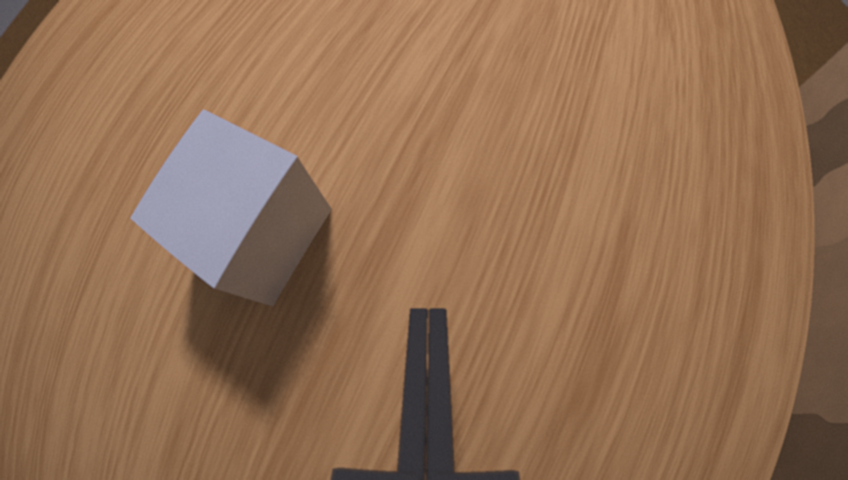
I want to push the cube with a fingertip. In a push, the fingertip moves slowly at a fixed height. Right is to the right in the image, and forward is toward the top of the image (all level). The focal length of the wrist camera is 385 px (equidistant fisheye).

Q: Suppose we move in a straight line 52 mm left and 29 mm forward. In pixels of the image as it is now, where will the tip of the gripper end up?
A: (266, 231)

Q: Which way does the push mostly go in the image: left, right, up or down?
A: left

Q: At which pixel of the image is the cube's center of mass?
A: (235, 212)

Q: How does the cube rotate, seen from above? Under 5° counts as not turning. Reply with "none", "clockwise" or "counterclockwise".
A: none
